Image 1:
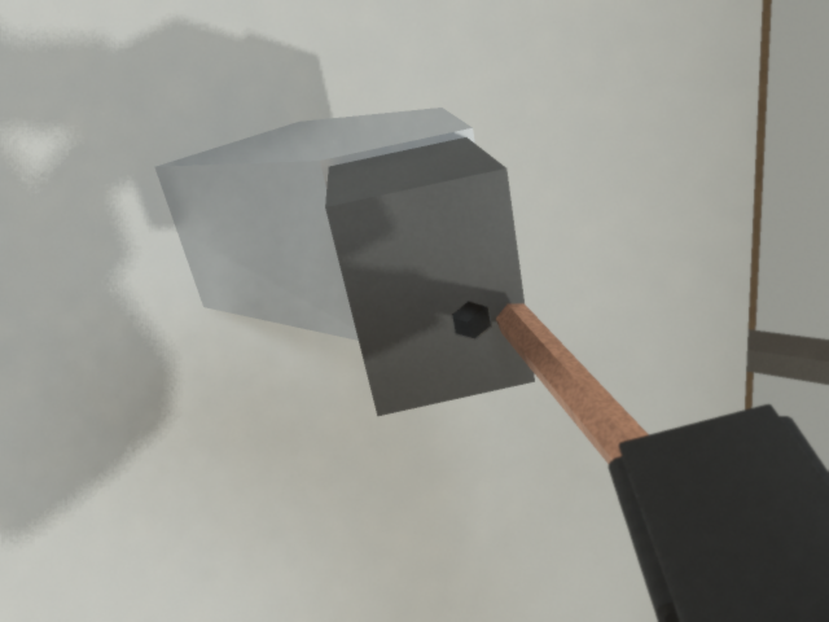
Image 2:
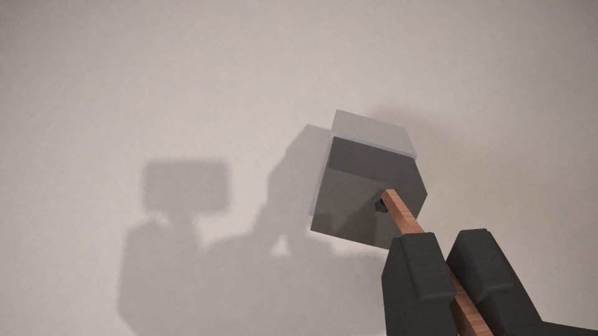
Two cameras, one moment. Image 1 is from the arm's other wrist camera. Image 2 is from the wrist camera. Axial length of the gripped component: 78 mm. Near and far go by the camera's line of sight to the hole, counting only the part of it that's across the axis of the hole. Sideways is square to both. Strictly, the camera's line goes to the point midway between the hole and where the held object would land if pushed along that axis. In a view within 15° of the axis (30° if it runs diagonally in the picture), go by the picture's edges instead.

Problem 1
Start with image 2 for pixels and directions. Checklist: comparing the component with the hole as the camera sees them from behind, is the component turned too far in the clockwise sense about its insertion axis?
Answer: No
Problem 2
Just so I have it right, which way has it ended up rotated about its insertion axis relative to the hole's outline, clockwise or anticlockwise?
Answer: Anticlockwise
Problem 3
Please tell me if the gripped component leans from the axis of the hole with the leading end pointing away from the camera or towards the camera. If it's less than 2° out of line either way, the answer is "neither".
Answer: Away
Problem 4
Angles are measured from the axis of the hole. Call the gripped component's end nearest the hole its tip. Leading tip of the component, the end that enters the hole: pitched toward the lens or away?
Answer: Away
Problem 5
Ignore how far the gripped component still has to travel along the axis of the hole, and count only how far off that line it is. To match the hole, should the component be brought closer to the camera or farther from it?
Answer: Farther
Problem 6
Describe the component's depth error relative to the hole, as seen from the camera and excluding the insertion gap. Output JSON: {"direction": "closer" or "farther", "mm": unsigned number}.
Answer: {"direction": "closer", "mm": 5.5}
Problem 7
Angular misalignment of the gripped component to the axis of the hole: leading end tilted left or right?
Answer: Left
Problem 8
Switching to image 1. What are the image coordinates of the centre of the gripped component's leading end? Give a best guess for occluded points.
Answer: [511, 317]
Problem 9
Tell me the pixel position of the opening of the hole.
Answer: [471, 320]
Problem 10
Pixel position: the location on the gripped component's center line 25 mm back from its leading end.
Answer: [596, 413]
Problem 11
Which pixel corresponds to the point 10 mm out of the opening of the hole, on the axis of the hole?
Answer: [484, 348]
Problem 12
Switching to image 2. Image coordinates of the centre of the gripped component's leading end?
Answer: [388, 195]
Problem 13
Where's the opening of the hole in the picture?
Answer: [383, 206]
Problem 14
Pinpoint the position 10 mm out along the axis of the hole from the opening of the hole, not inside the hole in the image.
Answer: [385, 221]
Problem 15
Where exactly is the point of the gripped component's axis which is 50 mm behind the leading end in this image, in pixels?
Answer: [447, 288]
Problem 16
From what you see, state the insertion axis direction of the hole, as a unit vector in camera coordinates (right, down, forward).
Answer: [0.16, -0.42, 0.89]
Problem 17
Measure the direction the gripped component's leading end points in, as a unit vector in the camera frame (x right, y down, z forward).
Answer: [0.00, -0.30, 0.95]
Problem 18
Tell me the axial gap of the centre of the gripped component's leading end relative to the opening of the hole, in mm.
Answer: 2.9 mm
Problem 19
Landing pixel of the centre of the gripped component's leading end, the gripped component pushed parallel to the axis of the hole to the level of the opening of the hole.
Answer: [387, 191]
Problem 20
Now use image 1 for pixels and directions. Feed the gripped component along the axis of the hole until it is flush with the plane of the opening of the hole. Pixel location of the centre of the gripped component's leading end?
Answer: [507, 310]
